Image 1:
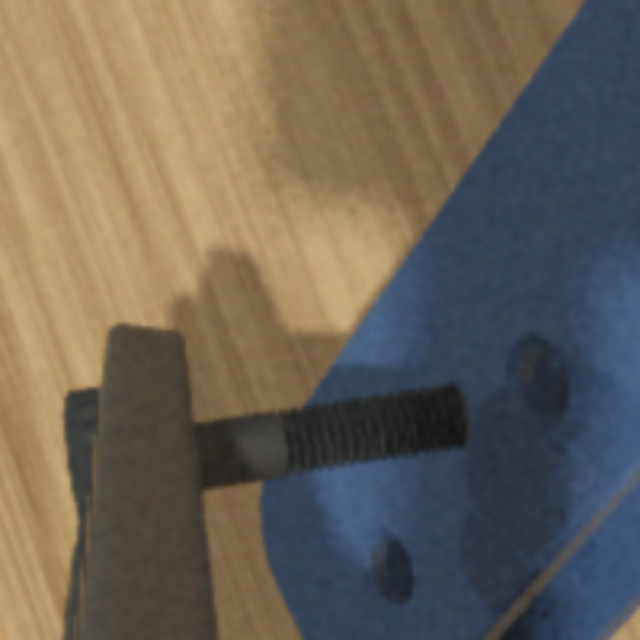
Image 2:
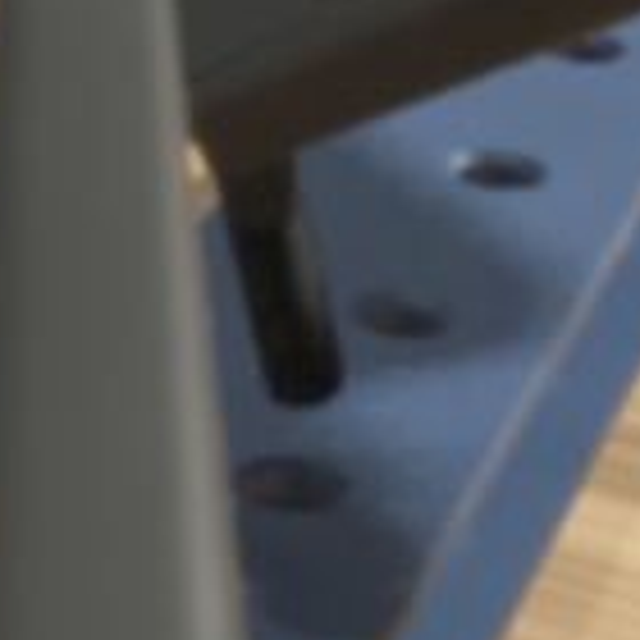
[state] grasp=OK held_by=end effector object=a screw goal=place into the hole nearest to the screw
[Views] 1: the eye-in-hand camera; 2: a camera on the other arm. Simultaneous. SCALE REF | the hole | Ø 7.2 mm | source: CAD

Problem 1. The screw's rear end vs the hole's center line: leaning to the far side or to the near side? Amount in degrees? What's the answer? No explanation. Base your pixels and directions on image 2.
near side, 14 degrees
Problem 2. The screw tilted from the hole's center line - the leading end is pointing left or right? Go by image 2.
right
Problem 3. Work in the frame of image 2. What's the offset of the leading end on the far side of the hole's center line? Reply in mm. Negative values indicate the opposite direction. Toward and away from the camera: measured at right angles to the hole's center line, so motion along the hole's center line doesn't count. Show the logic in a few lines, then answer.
Image 2: leading end at (306, 386), hole at (290, 484)
Image 1: leading end at (459, 415), hole at (537, 384)
Let g be the gap along the axis, d the offset away from image 2's camera, and s the offset to the right in image 2
s ≈ 0.5 mm
In image 2 it looks 7.0 mm out along the axis: 0.89 g + 0.45 d = 7.0
In image 1 it looks 7.1 mm out along the axis: 0.78 g - 0.47 d - 0.41 s = 7.1
Solving: g = 8.5 mm, d = -1.4 mm
So: -1.4
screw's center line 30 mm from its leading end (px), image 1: (122, 469)
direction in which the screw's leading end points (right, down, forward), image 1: [0.96, -0.16, 0.22]
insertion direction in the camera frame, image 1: [0.82, -0.18, 0.55]
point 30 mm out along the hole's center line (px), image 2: (326, 99)
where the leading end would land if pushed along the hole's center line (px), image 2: (296, 493)
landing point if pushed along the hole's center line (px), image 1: (535, 399)
